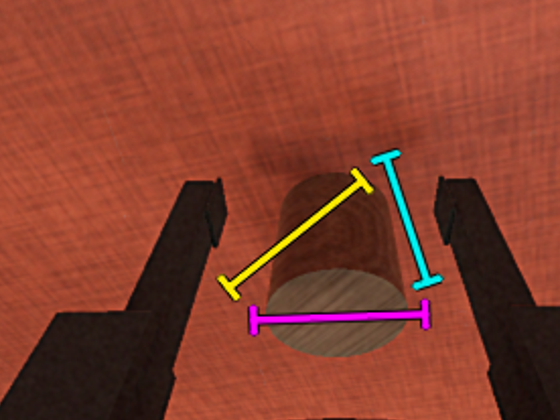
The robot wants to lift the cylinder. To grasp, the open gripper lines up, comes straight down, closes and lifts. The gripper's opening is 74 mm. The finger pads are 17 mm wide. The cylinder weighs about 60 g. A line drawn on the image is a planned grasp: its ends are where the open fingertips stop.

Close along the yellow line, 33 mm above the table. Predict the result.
A finger catches its edge, and pushes it aside.
